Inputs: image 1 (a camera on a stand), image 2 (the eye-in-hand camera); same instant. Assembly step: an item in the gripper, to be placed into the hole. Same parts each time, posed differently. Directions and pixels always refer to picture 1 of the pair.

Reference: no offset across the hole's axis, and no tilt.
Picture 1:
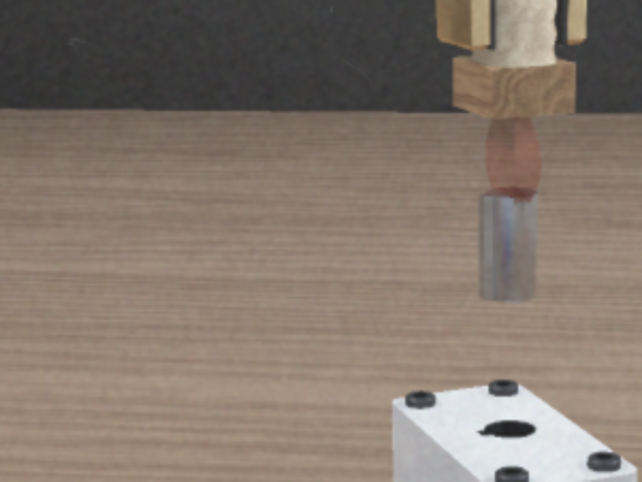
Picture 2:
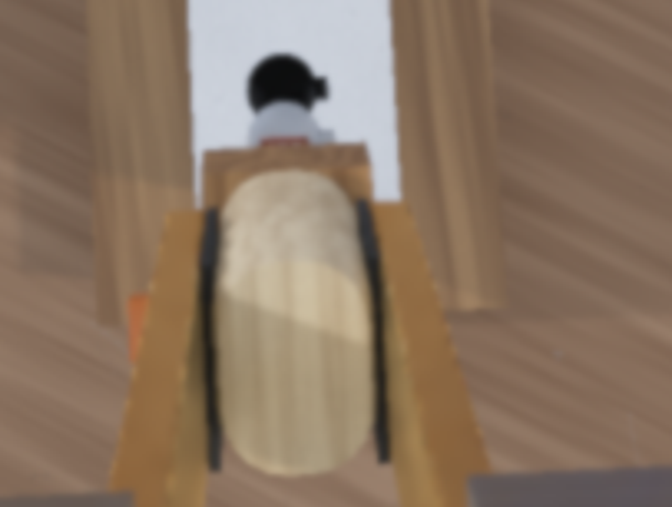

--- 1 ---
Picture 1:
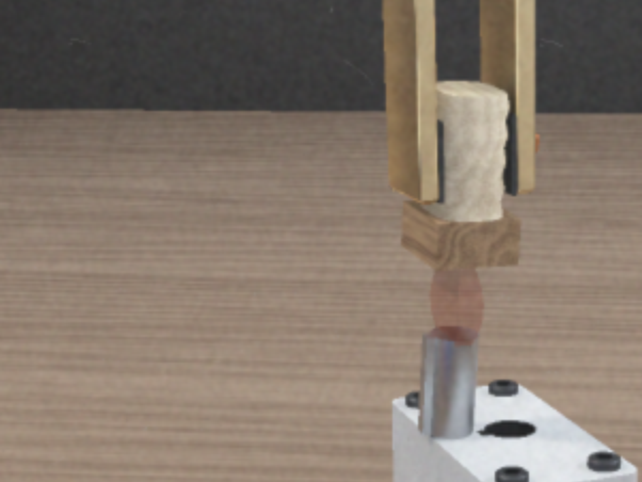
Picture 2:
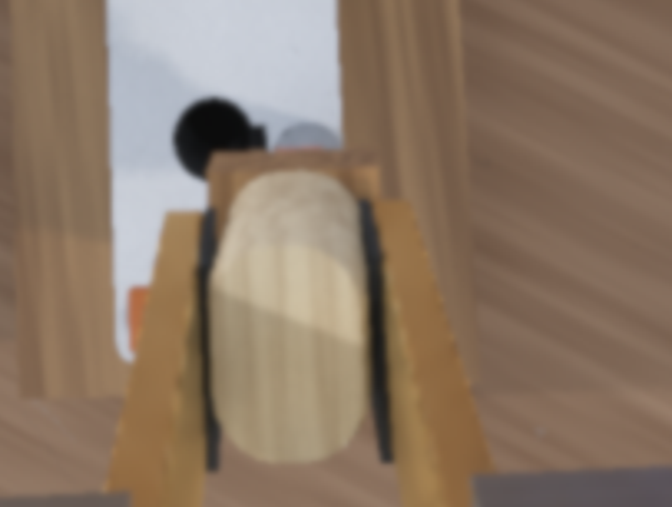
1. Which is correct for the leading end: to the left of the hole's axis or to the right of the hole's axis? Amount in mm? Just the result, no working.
12.8 mm left
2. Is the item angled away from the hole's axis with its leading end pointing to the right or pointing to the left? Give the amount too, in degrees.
3.1° left
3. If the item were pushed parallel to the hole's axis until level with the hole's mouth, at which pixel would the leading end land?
(449, 432)

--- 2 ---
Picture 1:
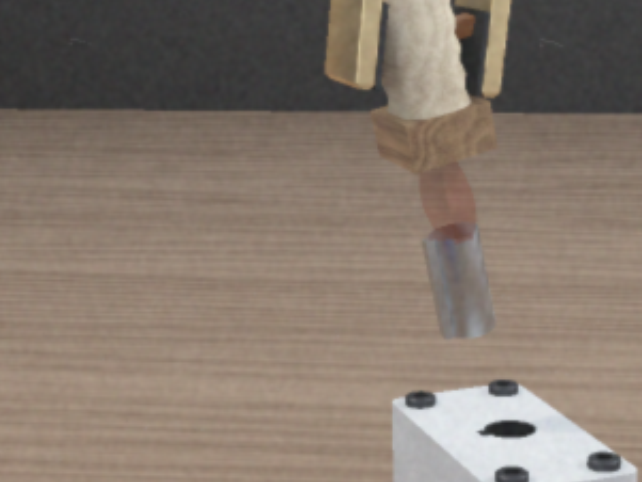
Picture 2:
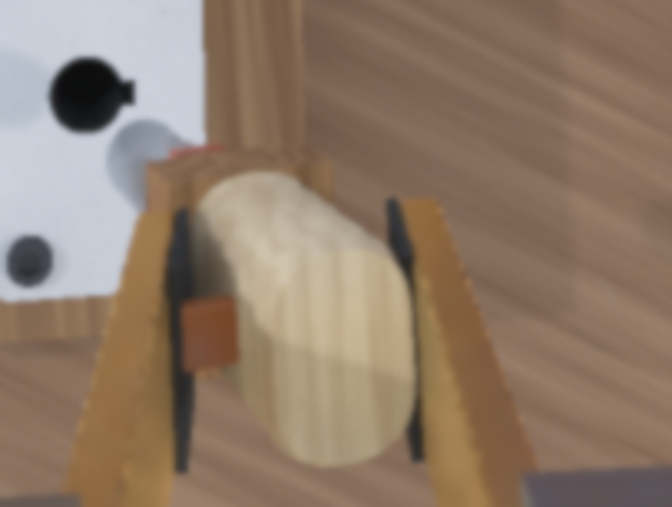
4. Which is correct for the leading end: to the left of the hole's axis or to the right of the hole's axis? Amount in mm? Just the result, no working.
8.0 mm left
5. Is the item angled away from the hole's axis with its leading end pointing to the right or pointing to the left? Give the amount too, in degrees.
10.2° right
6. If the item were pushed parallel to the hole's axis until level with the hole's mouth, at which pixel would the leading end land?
(472, 428)

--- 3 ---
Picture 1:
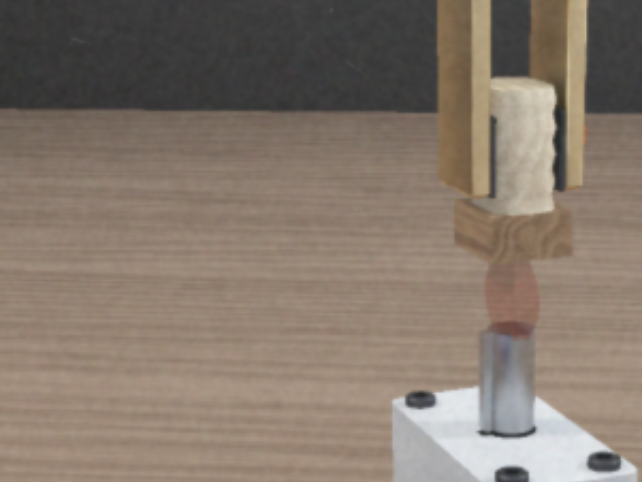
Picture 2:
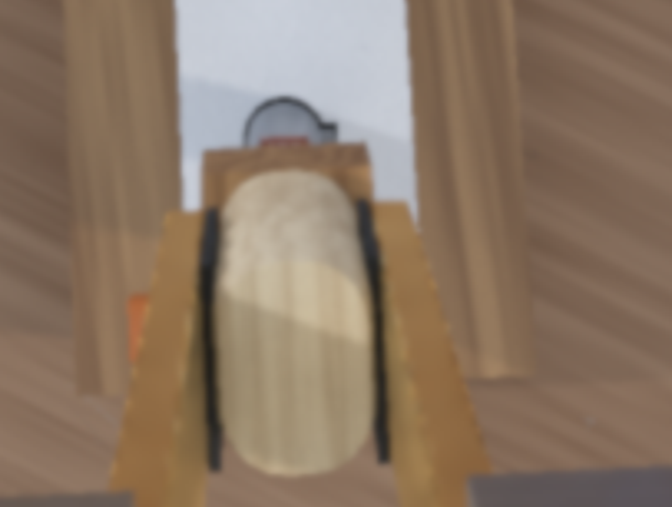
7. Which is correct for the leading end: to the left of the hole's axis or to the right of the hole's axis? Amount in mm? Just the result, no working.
0.0 mm
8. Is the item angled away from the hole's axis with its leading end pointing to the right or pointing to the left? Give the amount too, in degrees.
0.1° left
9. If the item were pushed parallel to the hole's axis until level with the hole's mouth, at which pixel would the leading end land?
(510, 429)

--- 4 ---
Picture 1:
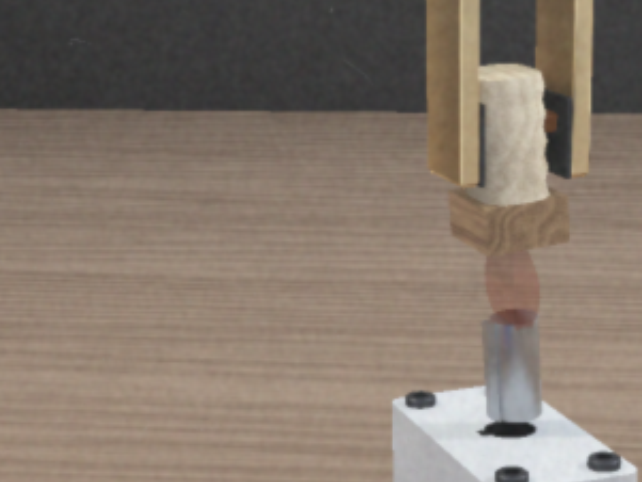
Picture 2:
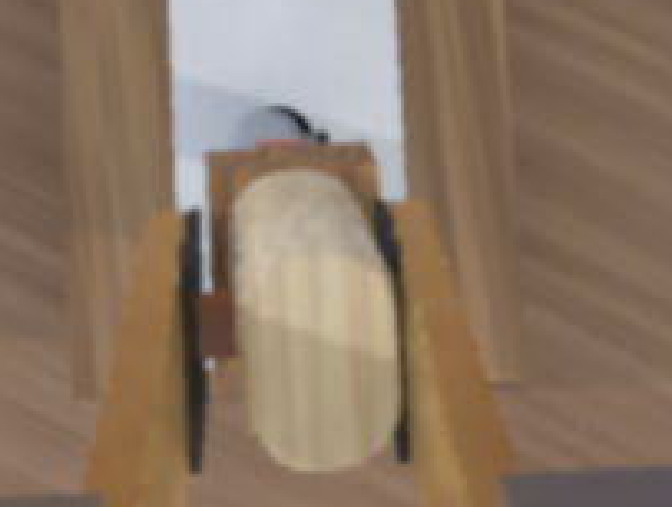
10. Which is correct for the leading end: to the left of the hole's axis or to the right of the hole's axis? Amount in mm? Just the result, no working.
1.7 mm right
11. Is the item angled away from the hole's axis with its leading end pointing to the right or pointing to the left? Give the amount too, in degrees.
3.3° right
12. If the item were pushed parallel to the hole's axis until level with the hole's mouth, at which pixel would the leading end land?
(518, 429)

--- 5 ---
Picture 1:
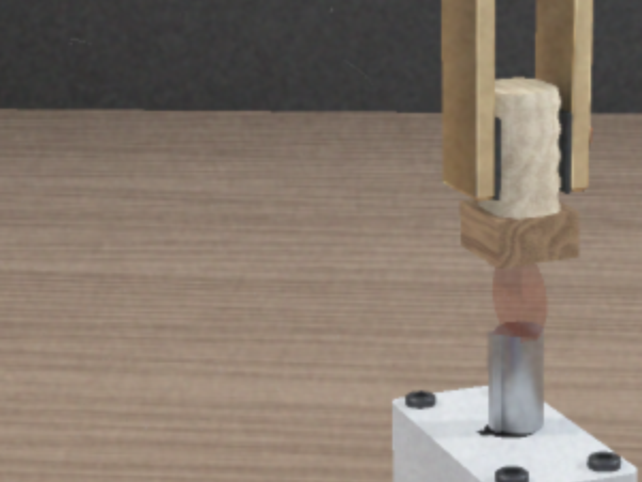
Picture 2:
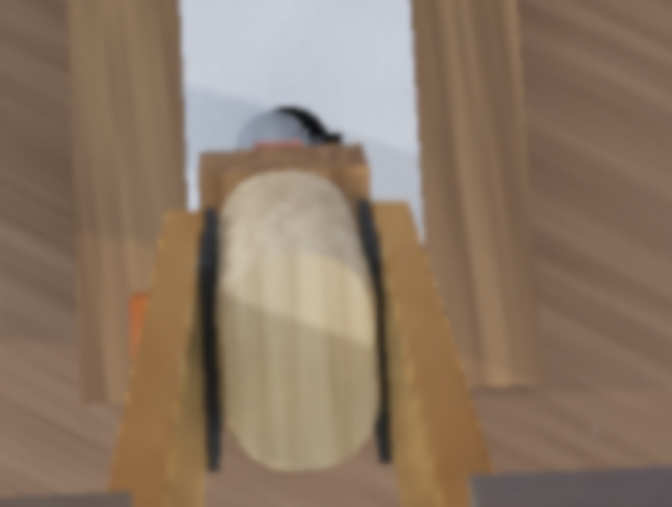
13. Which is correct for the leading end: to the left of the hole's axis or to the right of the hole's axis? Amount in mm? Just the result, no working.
2.1 mm right
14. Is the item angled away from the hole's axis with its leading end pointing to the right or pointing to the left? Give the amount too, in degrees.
0.9° right
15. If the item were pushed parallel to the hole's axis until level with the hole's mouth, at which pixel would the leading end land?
(520, 427)
